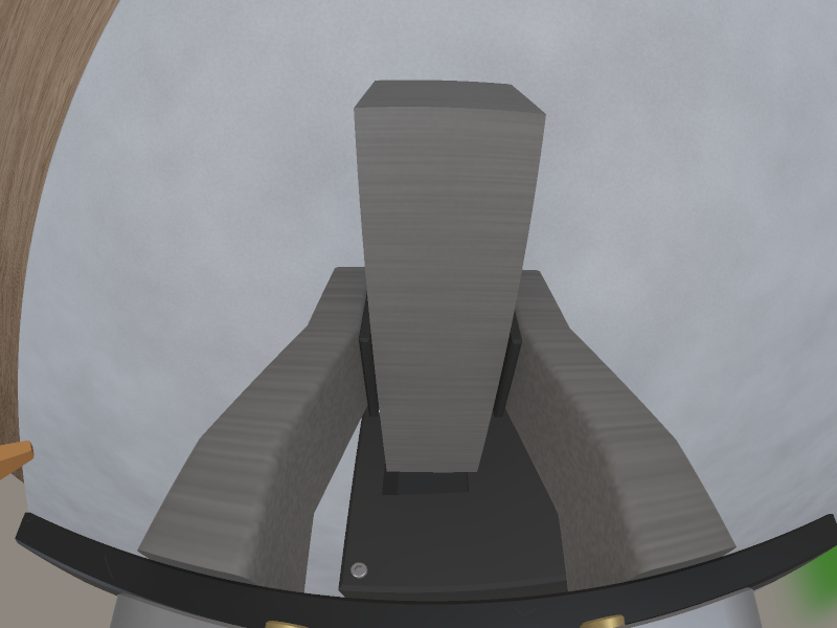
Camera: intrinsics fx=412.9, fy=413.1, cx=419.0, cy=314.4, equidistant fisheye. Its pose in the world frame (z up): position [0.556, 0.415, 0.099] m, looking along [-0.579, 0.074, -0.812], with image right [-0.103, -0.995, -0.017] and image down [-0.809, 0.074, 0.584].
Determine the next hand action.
Tilt the gripped square peg's rear end 6° to the left and 6° further from the camera, pivoting on its leading end. Move the gripped square peg 3 mm to the left and 1 mm nearer to the camera. Then guide it straight in.
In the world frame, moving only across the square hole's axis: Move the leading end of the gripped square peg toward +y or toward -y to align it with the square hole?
+y
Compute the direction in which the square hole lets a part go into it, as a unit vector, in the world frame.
[-1.00, 0.00, 0.00]
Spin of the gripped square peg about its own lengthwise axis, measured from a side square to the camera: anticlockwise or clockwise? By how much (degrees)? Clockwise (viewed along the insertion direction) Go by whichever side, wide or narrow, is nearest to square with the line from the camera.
anticlockwise, 3°
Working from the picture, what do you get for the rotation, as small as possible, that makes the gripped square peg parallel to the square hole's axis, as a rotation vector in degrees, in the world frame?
[0, 5, 6]
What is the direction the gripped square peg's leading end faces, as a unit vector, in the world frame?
[-0.99, 0.11, -0.09]
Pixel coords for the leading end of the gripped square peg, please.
(431, 434)
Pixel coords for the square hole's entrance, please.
(425, 459)
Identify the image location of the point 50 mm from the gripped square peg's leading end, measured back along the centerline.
(438, 295)
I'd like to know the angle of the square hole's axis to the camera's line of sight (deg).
35°
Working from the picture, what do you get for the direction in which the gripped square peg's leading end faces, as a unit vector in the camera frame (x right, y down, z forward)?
[-0.01, 0.76, 0.65]
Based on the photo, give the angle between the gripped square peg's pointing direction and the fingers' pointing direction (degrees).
90°
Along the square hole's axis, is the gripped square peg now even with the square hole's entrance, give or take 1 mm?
no
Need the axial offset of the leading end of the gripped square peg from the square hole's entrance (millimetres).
11 mm
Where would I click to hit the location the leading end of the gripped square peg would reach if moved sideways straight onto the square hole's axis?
(422, 438)
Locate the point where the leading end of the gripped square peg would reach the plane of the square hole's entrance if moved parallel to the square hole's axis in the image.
(434, 455)
